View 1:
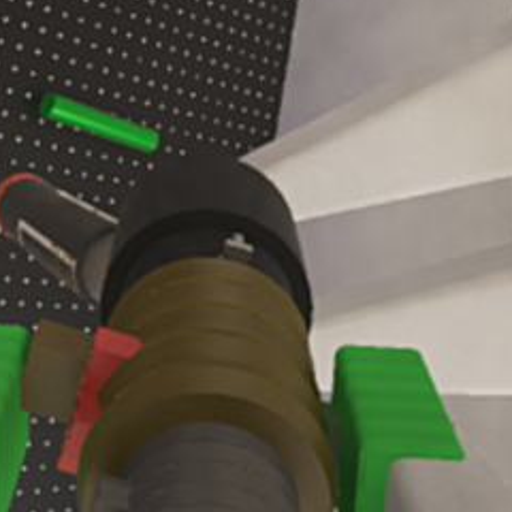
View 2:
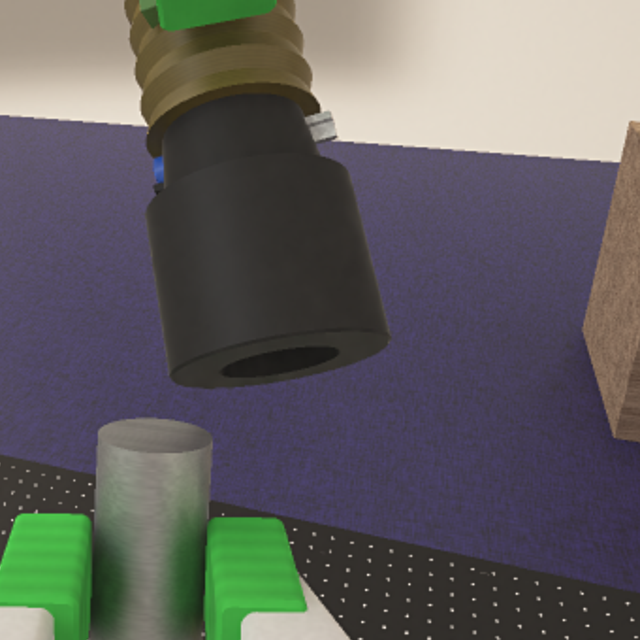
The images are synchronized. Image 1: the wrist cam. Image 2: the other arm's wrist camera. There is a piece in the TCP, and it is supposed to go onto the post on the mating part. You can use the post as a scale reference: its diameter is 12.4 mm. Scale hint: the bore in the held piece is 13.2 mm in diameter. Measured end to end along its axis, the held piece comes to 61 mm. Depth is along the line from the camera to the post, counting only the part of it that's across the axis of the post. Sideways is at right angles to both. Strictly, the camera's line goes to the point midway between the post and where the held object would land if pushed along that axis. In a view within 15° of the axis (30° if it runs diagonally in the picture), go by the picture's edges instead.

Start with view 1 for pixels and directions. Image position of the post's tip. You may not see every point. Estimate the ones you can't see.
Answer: (194, 321)
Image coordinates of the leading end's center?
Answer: (206, 240)
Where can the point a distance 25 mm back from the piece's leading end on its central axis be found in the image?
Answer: (206, 337)
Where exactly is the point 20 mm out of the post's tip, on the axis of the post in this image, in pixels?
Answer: (259, 364)
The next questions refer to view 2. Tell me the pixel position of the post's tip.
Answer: (155, 434)
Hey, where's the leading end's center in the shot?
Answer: (279, 362)
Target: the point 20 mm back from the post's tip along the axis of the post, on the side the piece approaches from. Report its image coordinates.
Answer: (164, 250)
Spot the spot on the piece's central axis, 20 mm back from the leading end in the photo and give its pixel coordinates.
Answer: (245, 195)
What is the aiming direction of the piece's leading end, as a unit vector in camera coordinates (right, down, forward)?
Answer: [0.14, 0.92, -0.35]
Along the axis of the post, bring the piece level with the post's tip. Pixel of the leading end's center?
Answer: (275, 438)
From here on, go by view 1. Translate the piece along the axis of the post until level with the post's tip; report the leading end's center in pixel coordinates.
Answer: (182, 229)
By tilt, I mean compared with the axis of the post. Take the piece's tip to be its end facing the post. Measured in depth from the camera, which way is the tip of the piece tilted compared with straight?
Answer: Away from the camera
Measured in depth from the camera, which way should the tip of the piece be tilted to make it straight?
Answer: Toward the camera
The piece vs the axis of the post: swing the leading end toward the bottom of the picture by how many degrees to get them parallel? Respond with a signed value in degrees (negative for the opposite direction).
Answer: 23
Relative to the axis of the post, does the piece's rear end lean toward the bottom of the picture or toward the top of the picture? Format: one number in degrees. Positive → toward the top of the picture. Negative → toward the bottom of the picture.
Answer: -23
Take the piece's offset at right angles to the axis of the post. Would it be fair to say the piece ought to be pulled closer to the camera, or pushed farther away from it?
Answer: pushed
